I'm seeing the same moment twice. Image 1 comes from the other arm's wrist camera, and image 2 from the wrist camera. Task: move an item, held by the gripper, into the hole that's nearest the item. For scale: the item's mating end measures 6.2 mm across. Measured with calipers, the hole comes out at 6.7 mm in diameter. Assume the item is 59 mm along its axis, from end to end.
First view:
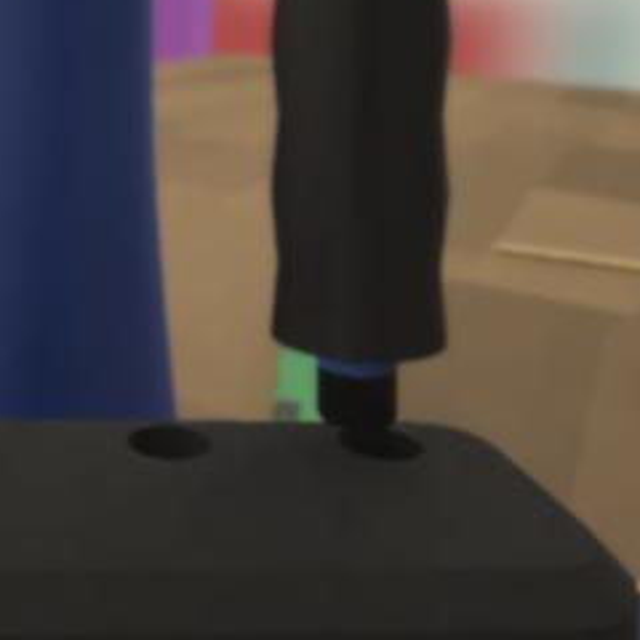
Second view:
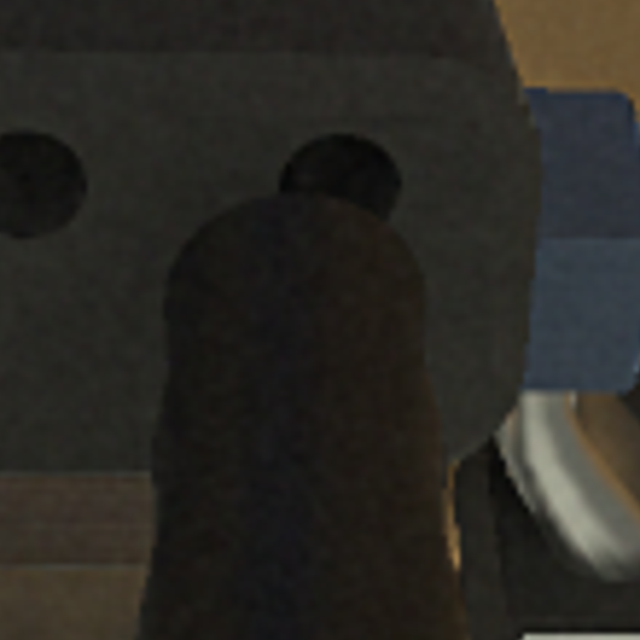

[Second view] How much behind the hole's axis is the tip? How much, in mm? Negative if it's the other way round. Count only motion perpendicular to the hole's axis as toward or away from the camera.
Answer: 1.0

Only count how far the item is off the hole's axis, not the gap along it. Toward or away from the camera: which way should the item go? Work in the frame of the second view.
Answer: Toward the camera

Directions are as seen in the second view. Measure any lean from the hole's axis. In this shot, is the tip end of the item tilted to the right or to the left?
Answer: It's tilted to the right.

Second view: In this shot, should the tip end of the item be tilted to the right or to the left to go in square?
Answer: It should be tilted to the left.
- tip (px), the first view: [356, 415]
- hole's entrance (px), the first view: [380, 442]
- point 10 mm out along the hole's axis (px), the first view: [386, 322]
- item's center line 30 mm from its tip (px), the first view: [359, 37]
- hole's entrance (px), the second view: [339, 187]
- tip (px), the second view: [294, 237]
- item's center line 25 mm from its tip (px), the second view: [301, 562]
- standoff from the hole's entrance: 2.8 mm
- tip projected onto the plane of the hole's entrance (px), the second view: [291, 209]
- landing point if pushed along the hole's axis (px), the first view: [354, 450]

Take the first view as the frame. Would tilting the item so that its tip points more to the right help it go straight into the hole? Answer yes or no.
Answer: no

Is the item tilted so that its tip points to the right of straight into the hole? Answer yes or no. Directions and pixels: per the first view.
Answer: yes
